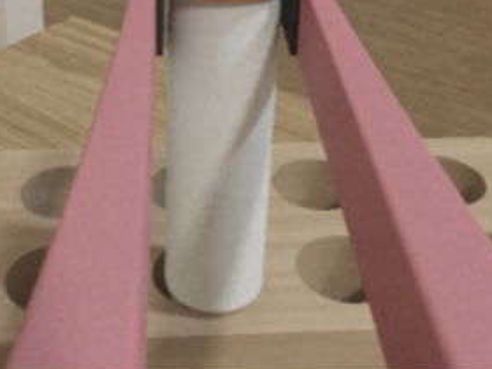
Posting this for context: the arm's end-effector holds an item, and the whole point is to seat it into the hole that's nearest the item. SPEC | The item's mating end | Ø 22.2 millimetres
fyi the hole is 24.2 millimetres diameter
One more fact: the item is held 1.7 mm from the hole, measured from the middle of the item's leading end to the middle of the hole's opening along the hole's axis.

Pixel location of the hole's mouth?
(202, 272)

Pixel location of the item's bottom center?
(213, 280)

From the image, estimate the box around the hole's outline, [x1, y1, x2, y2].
[151, 239, 254, 309]

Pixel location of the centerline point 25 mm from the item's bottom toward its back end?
(217, 191)

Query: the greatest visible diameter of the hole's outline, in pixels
102

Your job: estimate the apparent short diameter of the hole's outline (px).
69

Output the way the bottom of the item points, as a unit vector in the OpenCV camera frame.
[-0.01, 0.91, 0.41]

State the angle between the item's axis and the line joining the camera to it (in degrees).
48

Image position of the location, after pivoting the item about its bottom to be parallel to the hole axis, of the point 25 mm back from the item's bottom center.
(215, 189)

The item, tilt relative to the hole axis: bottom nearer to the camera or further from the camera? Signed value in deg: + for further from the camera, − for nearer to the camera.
1

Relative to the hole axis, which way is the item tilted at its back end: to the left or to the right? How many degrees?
1° right

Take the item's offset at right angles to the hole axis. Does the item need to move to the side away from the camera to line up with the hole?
Yes

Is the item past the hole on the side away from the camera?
No
